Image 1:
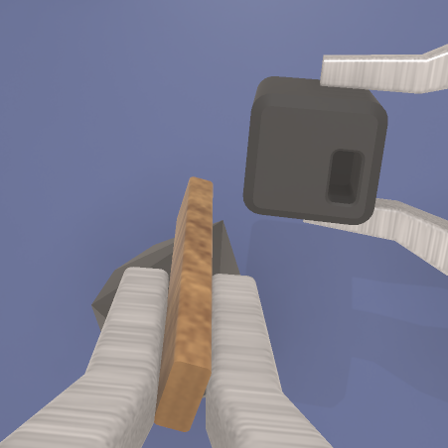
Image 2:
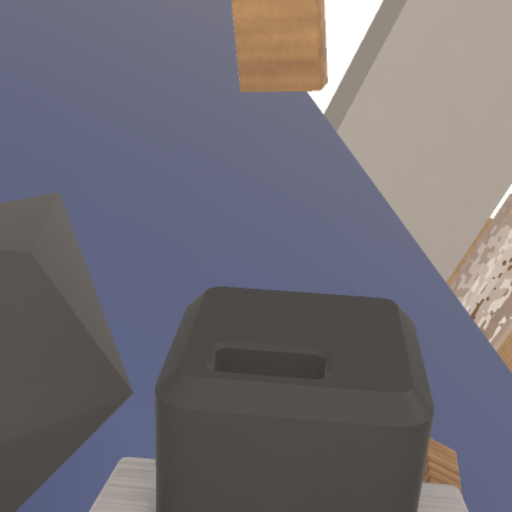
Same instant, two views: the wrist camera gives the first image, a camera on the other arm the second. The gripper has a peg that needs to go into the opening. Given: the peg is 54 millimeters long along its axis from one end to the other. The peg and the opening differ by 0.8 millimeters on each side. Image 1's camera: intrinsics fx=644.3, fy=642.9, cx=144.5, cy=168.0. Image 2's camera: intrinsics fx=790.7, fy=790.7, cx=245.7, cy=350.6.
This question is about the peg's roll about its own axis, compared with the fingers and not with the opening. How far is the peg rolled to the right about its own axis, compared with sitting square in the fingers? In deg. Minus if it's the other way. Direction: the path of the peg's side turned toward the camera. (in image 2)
-12.7

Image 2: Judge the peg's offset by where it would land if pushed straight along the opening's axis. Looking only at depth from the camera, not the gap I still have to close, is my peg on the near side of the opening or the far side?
It's on the far side.

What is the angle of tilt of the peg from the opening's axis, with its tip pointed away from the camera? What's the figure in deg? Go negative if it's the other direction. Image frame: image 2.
6.2

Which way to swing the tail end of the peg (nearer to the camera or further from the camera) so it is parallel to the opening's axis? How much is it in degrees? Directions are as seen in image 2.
Further, 6.2°

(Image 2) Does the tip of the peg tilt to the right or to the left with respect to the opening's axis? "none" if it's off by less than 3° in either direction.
Right

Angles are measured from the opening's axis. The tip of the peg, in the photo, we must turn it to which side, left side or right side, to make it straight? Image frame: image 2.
left

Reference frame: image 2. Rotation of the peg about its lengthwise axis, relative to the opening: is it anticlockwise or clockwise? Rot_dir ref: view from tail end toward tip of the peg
Clockwise
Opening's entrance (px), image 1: (344, 178)
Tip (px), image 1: (194, 202)
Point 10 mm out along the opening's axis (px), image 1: (348, 191)
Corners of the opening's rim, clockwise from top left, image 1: (334, 150), (363, 153), (355, 205), (326, 202)
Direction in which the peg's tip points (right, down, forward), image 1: [0.10, -0.40, 0.91]
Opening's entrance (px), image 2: (269, 359)
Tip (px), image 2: (284, 86)
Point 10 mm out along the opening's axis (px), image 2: (275, 271)
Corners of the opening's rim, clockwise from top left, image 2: (216, 342), (326, 350), (327, 377), (209, 368)
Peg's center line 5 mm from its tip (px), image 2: (281, 46)
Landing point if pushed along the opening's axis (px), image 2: (273, 261)
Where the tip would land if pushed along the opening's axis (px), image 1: (208, 170)

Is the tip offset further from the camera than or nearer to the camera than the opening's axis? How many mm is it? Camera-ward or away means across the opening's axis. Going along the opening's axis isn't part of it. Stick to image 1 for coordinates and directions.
Nearer, 0.1 mm
